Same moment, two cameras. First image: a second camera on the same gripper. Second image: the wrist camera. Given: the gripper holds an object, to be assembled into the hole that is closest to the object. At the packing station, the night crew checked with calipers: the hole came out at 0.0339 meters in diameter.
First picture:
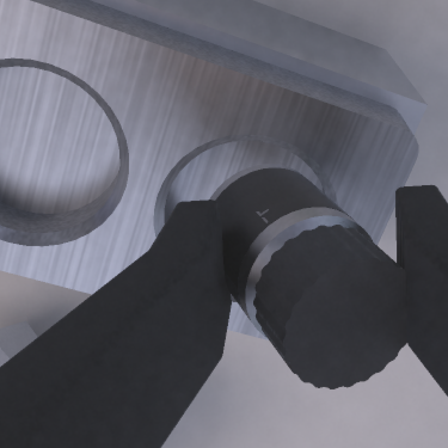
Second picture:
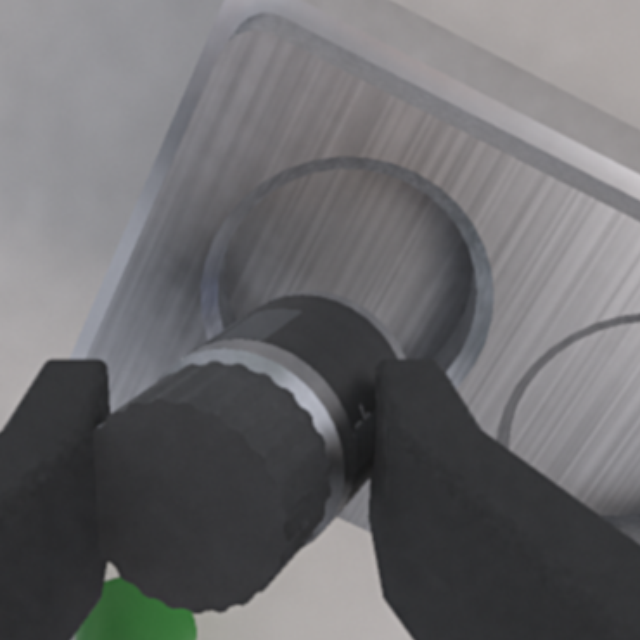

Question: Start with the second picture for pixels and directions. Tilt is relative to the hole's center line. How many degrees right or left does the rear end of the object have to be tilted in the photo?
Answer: 19° right.
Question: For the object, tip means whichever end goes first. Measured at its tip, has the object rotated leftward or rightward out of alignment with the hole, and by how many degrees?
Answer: Rightward, 19°
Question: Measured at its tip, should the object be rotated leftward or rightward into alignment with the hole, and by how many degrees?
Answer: Leftward, 19°
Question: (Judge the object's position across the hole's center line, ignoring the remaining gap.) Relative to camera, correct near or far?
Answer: Near
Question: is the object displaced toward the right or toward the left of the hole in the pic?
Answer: toward the left
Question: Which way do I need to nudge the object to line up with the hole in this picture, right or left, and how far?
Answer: Right, 2 mm
